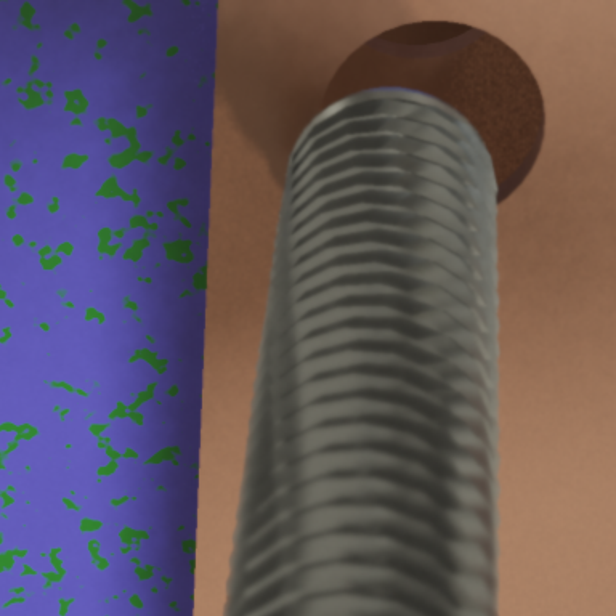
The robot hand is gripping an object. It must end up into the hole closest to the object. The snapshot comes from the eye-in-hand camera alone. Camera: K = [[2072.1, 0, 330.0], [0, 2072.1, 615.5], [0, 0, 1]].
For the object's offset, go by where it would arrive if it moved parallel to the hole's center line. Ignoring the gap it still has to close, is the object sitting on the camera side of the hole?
No
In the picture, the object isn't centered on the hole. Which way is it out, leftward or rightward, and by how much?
Leftward, 4 mm
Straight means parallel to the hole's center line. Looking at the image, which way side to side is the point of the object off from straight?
Right
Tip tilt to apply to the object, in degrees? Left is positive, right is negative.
+3°
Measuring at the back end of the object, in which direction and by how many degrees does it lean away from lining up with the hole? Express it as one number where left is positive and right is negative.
+3°
